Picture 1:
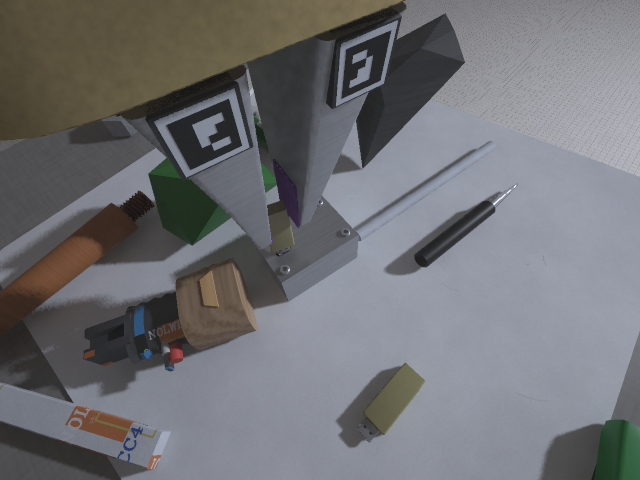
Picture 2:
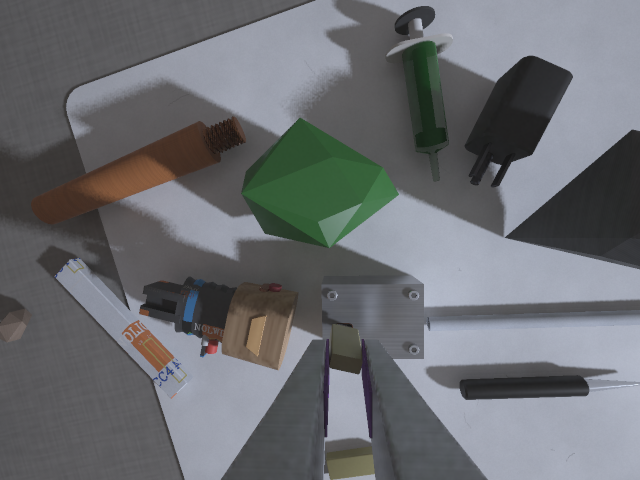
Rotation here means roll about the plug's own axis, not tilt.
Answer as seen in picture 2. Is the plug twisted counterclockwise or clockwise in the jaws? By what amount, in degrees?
Clockwise, 12 degrees

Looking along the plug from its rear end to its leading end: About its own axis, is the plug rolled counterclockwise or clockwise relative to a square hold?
Clockwise

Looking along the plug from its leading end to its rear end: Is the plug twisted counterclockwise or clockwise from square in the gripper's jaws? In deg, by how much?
Counterclockwise, 12 degrees

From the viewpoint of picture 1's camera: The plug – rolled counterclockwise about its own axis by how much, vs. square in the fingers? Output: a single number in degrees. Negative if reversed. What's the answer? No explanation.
-12
